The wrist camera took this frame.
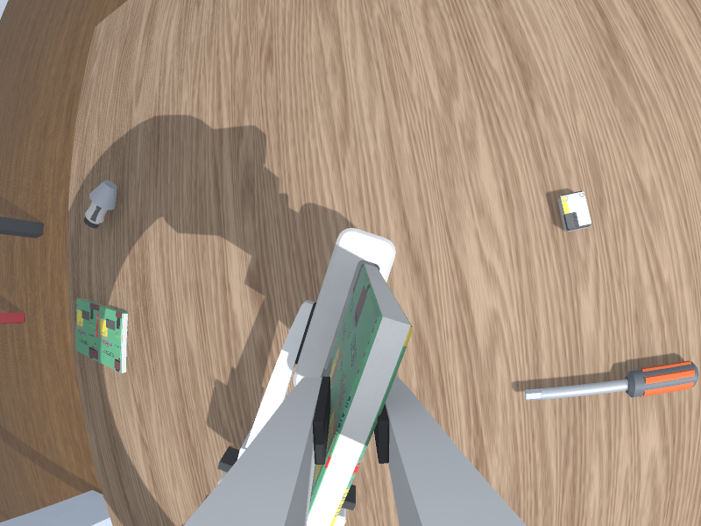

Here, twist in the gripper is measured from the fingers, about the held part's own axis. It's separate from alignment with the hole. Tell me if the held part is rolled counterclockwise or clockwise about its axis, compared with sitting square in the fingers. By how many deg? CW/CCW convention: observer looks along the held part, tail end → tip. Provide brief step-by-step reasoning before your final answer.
Across its tip, its midline runs from [342, 326] to [356, 330]
Square in the fingers, that would run from [341, 328] to [356, 328]
So it's rolled about 19° clockwise
=> 19° clockwise
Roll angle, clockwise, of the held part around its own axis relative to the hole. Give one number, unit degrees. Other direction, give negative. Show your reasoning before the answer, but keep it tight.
Across its tip, its midline runs from [342, 326] to [356, 330]
Matched to the hole, that would run from [342, 326] to [356, 330]
So it's rolled about 0°
=> 0
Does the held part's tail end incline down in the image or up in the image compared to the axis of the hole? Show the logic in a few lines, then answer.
Tip at [349, 328]
50 mm back along its center line: [349, 368]
If it were straight, that would be at [349, 354]
The difference has a component of 13.4 px down in the image
At about 2.77 px/mm, that's 13.4 / 2.77 = 4.8 mm
Its tail end leans asin(4.8 / 50) = 6° that way, so its tip points up in the image
=> Down
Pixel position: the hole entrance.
[348, 327]
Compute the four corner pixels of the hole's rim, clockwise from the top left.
[359, 258], [381, 265], [338, 393], [317, 386]
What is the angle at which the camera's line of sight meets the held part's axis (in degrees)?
16
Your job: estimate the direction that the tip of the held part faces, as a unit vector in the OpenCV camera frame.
[-0.02, -0.12, 0.99]
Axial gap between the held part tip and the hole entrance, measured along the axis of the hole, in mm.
Hard to tell when looking along the axis: probably 0 to 7 mm. A side view would help.
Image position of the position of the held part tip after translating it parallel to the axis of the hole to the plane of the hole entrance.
[349, 327]
